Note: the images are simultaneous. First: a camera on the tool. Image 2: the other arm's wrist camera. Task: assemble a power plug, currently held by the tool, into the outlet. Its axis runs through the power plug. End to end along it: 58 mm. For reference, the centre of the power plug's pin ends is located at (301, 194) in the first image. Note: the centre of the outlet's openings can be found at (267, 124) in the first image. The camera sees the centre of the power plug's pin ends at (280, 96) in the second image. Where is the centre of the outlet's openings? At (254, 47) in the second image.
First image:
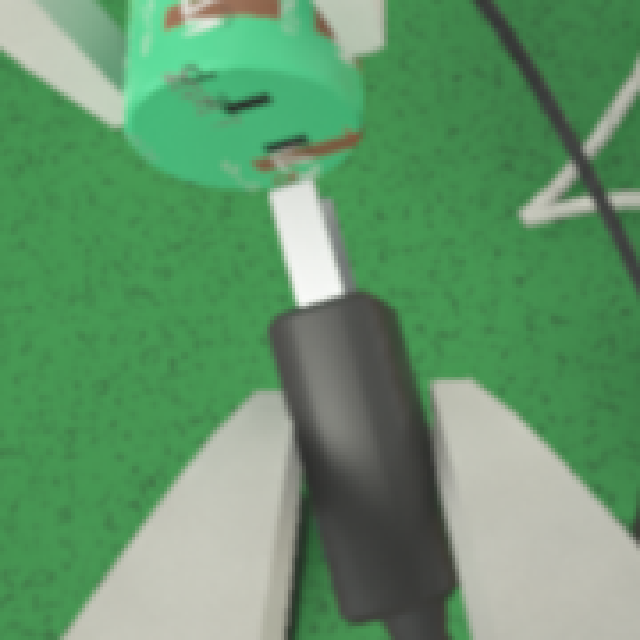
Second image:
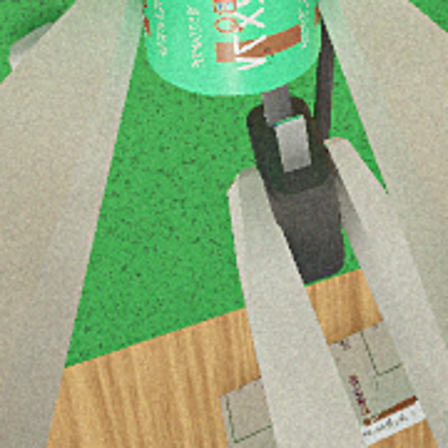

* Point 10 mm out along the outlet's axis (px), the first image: (268, 182)
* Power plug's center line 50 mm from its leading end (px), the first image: (394, 537)
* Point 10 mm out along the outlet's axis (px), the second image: (256, 87)
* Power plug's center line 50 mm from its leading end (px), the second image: (301, 214)
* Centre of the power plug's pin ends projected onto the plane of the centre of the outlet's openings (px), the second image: (277, 44)
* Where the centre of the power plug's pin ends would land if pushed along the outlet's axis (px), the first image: (299, 118)
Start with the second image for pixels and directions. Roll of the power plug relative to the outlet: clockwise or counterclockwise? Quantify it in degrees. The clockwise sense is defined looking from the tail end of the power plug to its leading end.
Clockwise, 11 degrees
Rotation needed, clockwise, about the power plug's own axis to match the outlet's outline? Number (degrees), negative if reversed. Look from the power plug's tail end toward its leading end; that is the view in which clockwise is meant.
-11
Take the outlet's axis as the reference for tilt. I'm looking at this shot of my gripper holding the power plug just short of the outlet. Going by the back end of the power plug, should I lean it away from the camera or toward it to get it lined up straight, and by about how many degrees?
Toward the camera, 18°
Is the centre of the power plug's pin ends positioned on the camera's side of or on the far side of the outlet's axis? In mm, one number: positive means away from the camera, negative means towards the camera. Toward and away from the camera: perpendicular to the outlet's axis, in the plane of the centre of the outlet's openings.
0.9
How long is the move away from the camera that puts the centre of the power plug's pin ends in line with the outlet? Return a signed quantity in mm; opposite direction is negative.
-0.9
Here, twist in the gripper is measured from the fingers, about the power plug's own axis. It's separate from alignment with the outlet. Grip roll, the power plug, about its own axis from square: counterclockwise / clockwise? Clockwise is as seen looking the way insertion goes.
Counterclockwise
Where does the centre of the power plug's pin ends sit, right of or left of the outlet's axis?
Right
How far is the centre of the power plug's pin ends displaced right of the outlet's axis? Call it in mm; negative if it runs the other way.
5.0
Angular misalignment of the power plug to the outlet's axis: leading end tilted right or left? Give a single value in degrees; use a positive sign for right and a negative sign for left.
-5
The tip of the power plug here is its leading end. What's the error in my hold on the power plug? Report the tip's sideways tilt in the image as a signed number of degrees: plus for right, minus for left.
-5°
